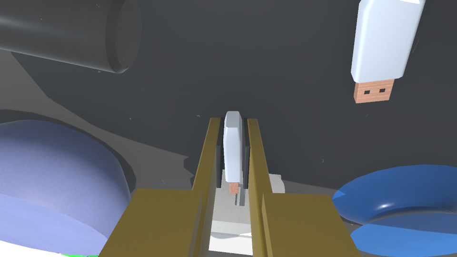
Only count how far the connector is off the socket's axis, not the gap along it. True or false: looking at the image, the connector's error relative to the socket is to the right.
False

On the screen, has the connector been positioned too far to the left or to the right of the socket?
It has been positioned too far to the left.

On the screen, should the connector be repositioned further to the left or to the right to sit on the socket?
It should be repositioned further to the right.

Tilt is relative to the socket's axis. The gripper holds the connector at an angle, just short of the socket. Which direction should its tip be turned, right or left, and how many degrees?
Left, 2 degrees

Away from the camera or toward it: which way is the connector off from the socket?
away

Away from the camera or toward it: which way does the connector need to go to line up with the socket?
toward

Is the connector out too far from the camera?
Yes

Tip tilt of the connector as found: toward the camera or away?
As found, the tip is tilted 7° toward the camera.

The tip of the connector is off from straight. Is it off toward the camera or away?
toward

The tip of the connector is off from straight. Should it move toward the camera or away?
away
